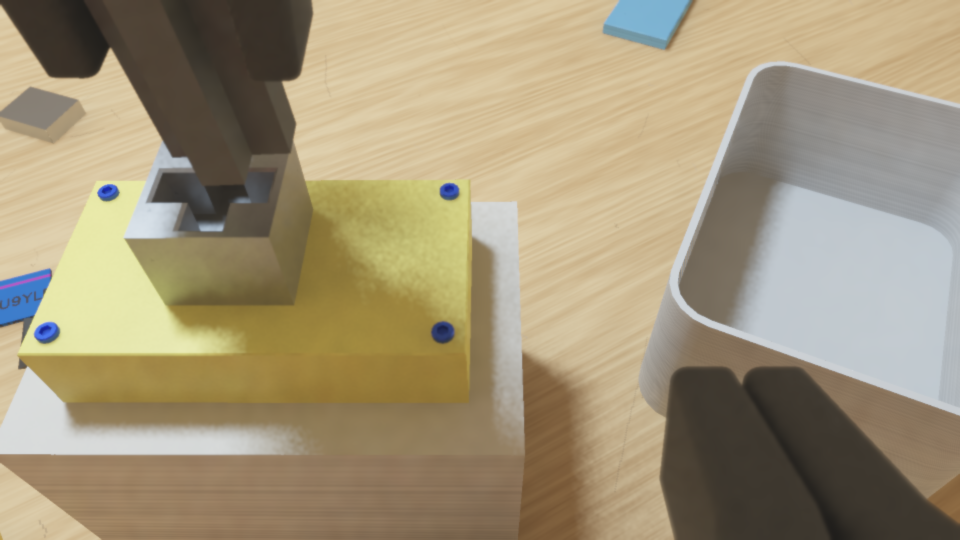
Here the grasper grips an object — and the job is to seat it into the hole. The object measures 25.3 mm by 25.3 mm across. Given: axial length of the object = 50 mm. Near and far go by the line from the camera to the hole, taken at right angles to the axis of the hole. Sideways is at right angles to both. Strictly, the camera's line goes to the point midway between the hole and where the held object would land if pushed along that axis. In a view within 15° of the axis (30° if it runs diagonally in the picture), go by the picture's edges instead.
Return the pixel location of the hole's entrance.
[212, 184]

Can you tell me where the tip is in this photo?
[235, 140]

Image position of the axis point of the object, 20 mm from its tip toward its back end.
[201, 65]

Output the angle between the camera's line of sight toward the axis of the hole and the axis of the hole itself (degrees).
48

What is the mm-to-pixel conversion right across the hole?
4.6

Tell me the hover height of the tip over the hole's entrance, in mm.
11

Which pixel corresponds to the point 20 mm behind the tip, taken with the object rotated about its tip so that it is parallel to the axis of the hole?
[206, 62]

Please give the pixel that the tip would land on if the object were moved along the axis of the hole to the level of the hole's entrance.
[249, 178]

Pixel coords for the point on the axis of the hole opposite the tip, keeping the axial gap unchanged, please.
[196, 147]

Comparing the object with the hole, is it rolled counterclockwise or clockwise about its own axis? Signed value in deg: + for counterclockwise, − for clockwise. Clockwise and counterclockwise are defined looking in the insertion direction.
1

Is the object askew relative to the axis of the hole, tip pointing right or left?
right

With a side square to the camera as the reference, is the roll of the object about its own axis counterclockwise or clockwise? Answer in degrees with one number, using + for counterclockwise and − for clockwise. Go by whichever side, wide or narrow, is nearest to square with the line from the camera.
-27

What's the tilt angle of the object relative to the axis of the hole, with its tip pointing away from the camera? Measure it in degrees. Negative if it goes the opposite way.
1

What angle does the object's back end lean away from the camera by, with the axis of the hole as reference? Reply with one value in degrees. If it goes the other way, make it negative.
-1

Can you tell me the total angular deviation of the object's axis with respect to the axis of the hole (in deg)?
3
